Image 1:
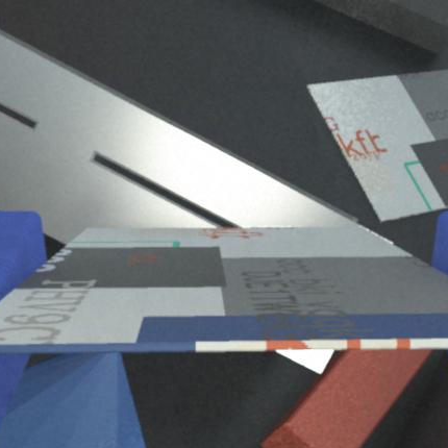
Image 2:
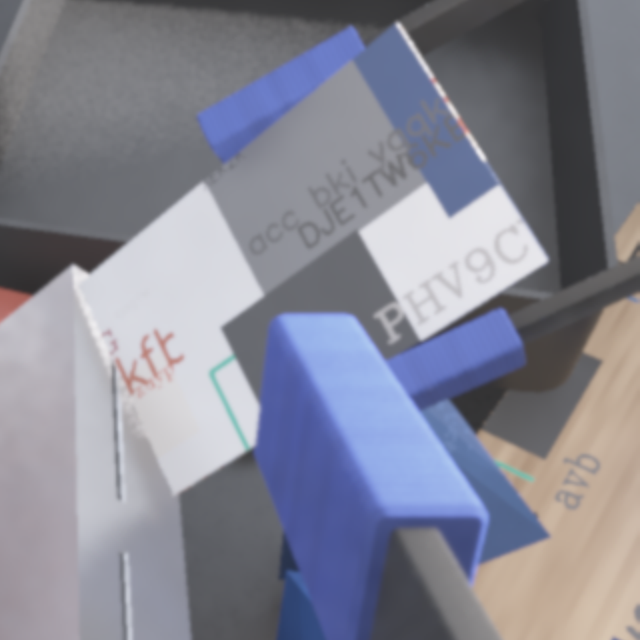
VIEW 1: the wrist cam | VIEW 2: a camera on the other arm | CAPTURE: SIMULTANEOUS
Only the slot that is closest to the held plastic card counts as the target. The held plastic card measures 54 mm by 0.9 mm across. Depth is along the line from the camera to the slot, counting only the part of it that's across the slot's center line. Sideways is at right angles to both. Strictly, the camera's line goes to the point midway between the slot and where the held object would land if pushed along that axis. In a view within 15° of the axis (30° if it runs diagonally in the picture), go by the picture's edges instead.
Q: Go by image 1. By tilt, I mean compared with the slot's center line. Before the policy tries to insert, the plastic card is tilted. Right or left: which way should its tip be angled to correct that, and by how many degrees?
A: Right, 2 degrees
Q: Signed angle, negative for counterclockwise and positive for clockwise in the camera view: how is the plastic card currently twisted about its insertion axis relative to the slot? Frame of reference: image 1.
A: -28°
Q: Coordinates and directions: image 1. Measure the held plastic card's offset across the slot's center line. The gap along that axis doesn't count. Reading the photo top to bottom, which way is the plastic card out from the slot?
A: Toward the bottom
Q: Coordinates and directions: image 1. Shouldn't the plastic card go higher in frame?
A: Yes
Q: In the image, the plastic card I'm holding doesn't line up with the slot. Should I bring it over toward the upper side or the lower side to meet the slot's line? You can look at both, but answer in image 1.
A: upper
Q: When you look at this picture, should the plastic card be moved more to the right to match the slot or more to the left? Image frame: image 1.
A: left
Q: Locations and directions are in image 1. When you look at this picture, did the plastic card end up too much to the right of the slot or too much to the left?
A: right
